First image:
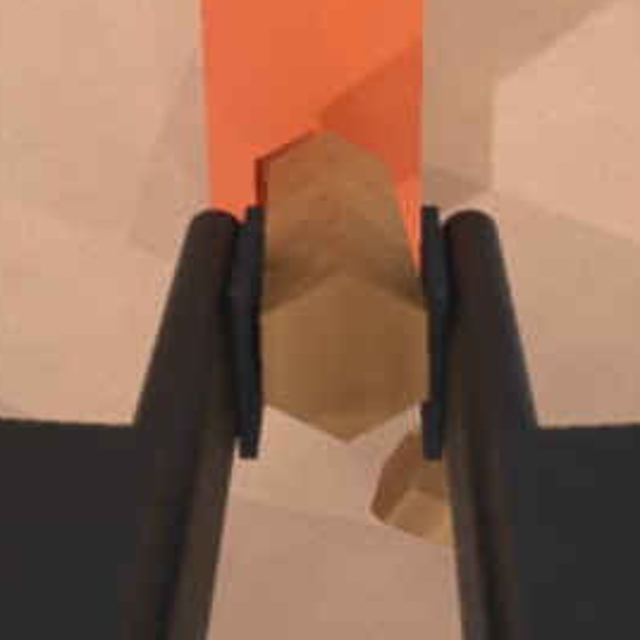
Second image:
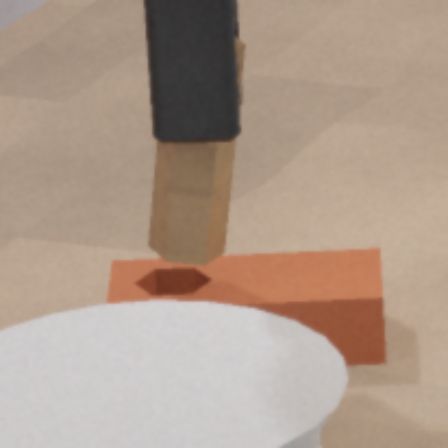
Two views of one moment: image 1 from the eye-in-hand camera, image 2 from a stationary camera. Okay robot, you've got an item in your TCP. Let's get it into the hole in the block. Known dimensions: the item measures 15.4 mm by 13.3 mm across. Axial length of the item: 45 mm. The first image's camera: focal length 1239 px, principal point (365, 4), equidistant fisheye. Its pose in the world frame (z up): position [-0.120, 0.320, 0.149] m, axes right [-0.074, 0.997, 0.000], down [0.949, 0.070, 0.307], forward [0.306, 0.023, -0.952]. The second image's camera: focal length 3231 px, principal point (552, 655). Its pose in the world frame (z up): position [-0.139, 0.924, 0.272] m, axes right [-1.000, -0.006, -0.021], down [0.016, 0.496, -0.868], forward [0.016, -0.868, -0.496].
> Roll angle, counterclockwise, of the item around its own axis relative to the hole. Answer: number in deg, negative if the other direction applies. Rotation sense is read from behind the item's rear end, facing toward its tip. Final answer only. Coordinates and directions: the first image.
0

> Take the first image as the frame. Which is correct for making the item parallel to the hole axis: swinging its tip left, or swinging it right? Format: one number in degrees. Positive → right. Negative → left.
+3

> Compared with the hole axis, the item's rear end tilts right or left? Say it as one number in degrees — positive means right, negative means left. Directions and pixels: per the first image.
+3

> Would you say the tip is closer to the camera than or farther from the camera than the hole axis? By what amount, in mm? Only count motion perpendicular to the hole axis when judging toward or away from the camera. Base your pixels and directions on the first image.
Closer, 3.5 mm

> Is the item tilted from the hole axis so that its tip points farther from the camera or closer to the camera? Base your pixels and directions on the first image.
Farther

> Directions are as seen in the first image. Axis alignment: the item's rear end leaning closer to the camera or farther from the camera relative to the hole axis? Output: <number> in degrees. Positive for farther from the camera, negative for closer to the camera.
-10

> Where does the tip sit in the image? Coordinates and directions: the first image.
(328, 194)

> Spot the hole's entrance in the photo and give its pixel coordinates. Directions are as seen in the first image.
(311, 190)

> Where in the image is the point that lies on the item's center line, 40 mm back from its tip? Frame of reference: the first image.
(343, 336)

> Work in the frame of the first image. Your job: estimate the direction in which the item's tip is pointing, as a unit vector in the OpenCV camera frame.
[-0.06, -0.15, 0.99]

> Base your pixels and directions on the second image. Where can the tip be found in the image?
(186, 249)

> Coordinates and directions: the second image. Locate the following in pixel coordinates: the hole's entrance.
(173, 281)

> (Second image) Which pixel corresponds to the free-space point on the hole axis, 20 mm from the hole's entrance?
(165, 188)

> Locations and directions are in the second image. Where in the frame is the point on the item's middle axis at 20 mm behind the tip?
(195, 157)

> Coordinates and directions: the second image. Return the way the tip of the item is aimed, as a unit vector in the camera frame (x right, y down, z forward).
[-0.14, 0.83, 0.53]

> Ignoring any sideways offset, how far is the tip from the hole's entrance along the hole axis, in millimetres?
7.7 mm

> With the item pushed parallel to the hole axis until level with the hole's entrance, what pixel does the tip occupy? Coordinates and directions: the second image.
(189, 285)

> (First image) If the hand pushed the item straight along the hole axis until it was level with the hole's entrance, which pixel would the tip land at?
(330, 165)

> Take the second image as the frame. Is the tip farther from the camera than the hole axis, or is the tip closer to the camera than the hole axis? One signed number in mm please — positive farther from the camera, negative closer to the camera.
-2.5

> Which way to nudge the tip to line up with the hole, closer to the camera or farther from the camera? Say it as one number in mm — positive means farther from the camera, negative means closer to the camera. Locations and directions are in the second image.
+2.5
